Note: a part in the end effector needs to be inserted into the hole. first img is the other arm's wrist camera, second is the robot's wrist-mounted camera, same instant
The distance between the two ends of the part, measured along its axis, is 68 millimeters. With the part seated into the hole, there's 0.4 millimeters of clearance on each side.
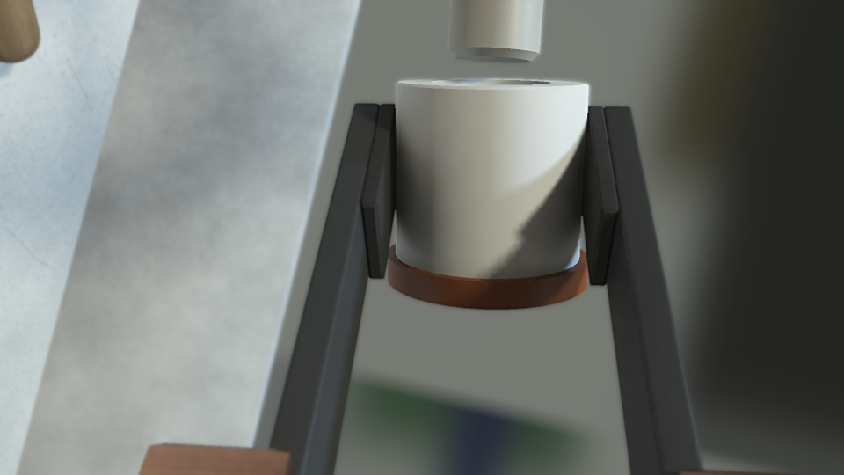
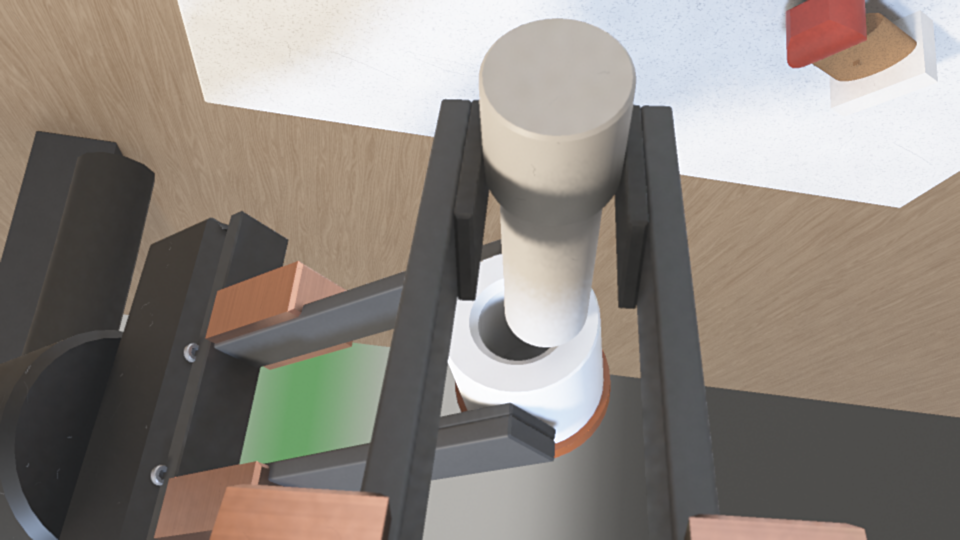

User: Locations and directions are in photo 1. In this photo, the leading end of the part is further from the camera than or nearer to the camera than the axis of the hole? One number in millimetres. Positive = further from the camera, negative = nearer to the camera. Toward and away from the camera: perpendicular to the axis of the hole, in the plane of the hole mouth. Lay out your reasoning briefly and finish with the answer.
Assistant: Photo 1: tip at x=492, y=59, hole at x=491, y=82
Photo 2: tip at x=546, y=311, hole at x=518, y=319
Let g be the gap along the axis, d the offset away from photo 1's camera, and s the offset to the right in photo 1
s ≈ 0.2 mm
In photo 1 it looks 3.7 mm out along the axis: 1.0 g + 0.04 d = 3.7
In photo 2 it looks 5.4 mm across the axis (right is positive): 0.97 d - 0.25 s = 5.4
Solving: g = 3.5 mm, d = 5.6 mm
Answer: 5.6
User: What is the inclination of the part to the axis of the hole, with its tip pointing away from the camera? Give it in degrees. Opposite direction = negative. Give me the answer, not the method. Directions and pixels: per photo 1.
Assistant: -5
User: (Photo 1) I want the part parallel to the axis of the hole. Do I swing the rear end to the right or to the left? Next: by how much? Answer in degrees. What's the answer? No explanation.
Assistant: 2° left
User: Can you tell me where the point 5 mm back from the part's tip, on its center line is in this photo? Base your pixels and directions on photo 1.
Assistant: x=494, y=29
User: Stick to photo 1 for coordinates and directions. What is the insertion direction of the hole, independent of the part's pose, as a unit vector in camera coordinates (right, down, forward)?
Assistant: [-0.01, 0.97, 0.24]
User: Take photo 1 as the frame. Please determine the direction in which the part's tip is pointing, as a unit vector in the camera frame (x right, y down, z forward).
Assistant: [-0.06, 0.99, 0.15]
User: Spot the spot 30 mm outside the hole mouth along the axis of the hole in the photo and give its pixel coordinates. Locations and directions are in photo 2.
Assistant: x=500, y=235
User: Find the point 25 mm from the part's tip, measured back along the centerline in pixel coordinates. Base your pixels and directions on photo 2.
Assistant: x=549, y=247
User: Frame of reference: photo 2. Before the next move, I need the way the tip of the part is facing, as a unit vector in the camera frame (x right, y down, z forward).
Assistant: [0.04, 0.47, 0.88]
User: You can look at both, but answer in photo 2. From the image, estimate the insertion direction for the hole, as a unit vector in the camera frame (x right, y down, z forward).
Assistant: [0.14, 0.51, 0.85]
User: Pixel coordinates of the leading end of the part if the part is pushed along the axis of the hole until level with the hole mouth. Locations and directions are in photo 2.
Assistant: x=547, y=320
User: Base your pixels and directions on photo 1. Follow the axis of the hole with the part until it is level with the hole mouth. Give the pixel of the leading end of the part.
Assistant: x=492, y=80
